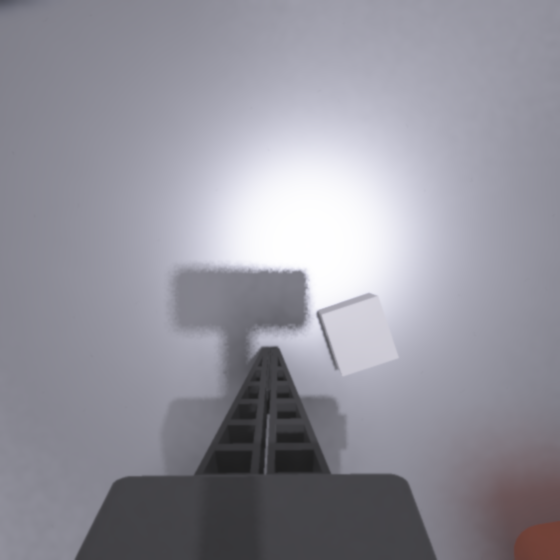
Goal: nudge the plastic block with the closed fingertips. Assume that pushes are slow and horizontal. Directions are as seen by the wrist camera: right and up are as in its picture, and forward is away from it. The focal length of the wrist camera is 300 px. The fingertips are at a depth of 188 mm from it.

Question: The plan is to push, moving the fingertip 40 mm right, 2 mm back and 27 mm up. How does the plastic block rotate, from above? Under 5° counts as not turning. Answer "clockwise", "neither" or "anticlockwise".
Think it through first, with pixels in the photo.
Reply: The push goes from (271, 359) to (335, 317).
In the photo, it goes mostly right.
The center of mass is at (356, 332).
The push's line passes above the center of mass.
Pushing right, above the center of mass, turns it clockwise.
Answer: clockwise

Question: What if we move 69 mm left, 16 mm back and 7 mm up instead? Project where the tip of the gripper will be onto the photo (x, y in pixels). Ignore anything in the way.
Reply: (150, 354)
